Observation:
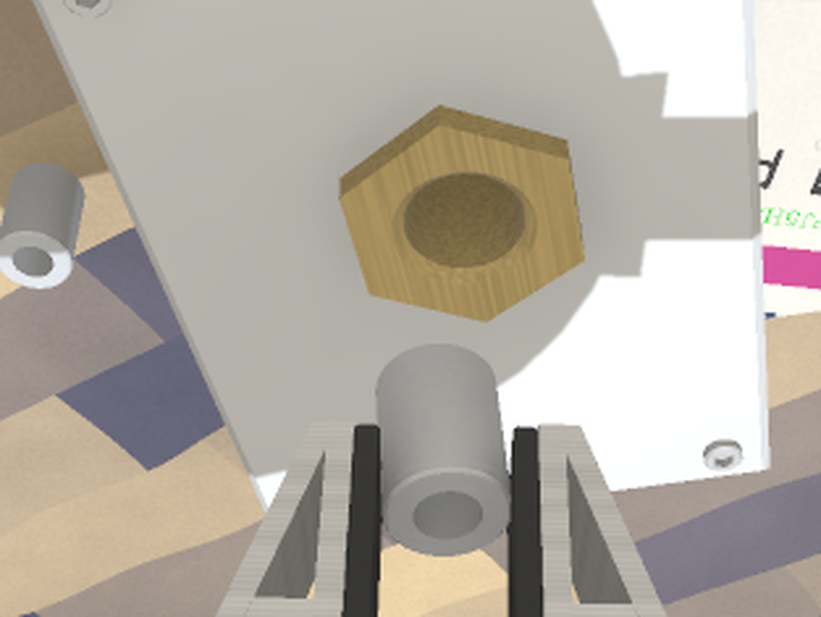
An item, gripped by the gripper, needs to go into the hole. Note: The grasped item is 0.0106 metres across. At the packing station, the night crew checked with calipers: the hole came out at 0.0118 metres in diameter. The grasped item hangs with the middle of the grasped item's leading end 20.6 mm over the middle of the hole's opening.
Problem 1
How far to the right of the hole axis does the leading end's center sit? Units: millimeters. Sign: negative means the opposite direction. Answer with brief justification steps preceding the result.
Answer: Leading end at (436, 389), hole at (464, 230)
Gap along the axis ≈ 20.6 mm
Pushed straight in, it lands at (431, 232)
Its miss has a component of 33.1 px to the left
Scale that way ≈ 10.41 px/mm
Offset = 33.1 / 10.41 = 3.2 mm
=> -3.2
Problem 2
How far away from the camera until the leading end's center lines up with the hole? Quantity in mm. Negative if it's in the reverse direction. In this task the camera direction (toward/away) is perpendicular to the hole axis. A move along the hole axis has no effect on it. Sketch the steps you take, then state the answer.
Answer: Leading end at (436, 389), hole at (464, 230)
Gap along the axis ≈ 20.6 mm
Pushed straight in, it lands at (431, 232)
Its miss has a component of 1.0 px further from the camera
Scale that way ≈ 8.0 px/mm
Offset = 1.0 / 8.0 = 0.1 mm
=> -0.1
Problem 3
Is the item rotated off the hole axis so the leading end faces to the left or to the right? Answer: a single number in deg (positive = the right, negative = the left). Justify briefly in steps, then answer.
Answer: Leading end at (436, 389)
10 mm back along its center line: (443, 471)
If it were straight, that would be at (438, 477)
The difference has a component of 5.5 px to the right
At about 11.98 px/mm, that's 5.5 / 11.98 = 0.5 mm
Its rear end leans asin(0.5 / 10) = 3° that way, so its leading end points to the left
=> -3
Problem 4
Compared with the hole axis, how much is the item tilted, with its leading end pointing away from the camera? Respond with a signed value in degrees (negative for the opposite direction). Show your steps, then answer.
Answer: If it were straight, the item would be seen about 47° from end-on
It's seen about 43° from end-on
Its rear end leans 47 - 43 = 4° nearer to the camera, so its leading end points further from the camera
=> 4
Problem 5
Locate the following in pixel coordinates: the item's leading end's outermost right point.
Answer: (496, 385)
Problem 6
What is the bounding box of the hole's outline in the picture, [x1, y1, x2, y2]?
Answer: [403, 182, 525, 275]
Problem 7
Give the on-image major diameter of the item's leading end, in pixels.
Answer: 121
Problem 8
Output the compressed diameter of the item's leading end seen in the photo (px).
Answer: 89
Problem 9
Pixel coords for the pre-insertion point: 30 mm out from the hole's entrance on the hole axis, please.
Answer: (476, 469)
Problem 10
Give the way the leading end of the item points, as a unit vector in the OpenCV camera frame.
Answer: [-0.06, -0.73, 0.68]
